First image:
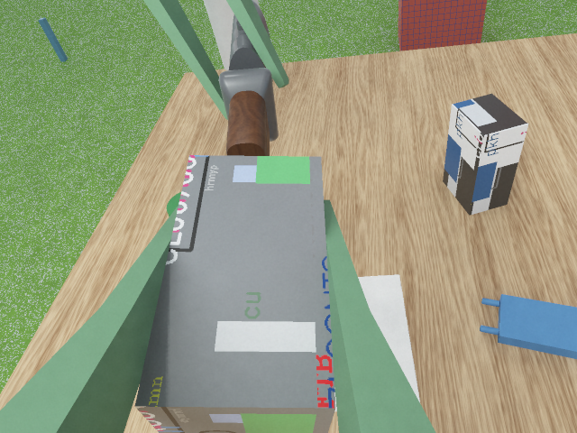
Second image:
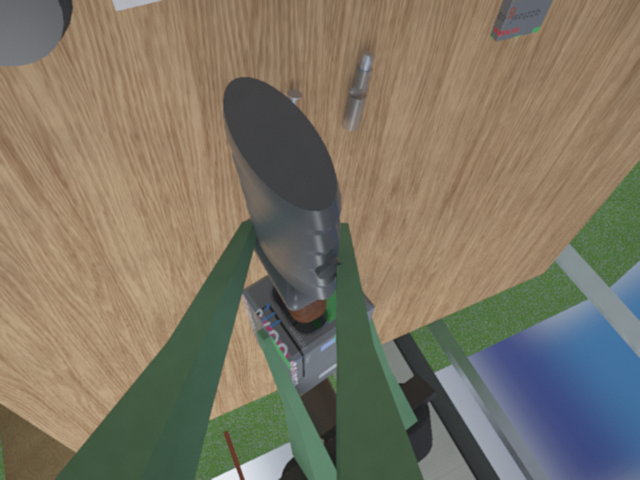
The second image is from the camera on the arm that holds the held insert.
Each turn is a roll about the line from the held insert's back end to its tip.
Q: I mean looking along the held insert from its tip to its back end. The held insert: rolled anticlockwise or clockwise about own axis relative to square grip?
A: clockwise
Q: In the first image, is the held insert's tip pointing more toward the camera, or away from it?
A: toward
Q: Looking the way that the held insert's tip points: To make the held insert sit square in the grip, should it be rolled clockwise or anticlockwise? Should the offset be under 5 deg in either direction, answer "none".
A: clockwise
